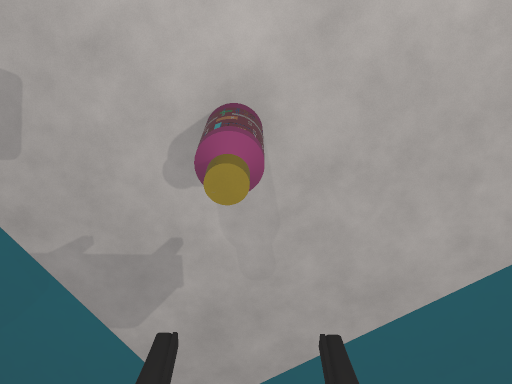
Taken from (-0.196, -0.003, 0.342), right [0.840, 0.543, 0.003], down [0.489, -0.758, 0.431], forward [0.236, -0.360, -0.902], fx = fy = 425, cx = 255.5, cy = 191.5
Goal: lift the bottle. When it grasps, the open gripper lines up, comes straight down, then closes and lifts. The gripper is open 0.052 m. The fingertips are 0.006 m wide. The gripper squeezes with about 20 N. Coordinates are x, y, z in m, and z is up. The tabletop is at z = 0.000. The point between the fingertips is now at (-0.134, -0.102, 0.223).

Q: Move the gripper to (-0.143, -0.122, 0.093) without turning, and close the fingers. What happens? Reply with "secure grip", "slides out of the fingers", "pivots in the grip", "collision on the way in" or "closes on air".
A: closes on air
